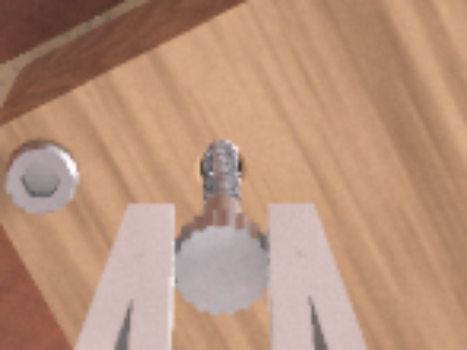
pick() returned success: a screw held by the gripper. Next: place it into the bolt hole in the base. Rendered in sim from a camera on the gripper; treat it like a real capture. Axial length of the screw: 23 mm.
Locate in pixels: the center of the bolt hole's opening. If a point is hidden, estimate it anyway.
(220, 168)

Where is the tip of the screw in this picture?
(221, 155)

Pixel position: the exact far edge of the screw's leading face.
(221, 172)

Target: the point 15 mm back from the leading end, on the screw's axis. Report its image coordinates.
(221, 227)

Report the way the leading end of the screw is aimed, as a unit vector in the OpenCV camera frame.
[0.00, -0.39, 0.92]

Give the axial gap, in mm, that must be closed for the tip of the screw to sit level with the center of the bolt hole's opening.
7 mm

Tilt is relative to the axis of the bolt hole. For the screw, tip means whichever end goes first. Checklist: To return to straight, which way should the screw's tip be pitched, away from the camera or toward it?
The tip should be pitched 5.8° away from the camera.

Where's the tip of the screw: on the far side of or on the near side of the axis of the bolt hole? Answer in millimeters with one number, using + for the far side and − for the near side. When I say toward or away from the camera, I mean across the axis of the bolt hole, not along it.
-3

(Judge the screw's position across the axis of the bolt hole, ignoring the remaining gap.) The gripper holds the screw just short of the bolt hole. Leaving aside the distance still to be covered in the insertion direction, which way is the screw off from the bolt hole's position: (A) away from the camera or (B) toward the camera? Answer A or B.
B
